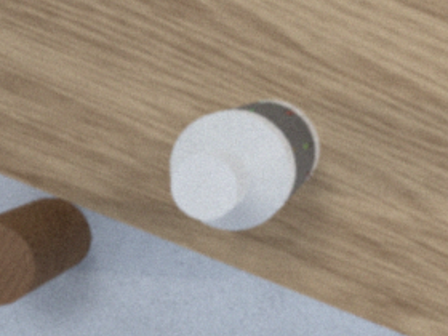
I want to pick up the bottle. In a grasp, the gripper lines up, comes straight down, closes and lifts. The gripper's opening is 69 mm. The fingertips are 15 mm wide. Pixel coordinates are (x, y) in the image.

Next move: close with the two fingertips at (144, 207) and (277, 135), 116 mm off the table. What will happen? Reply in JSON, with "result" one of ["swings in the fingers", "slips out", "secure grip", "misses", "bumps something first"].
{"result": "secure grip"}
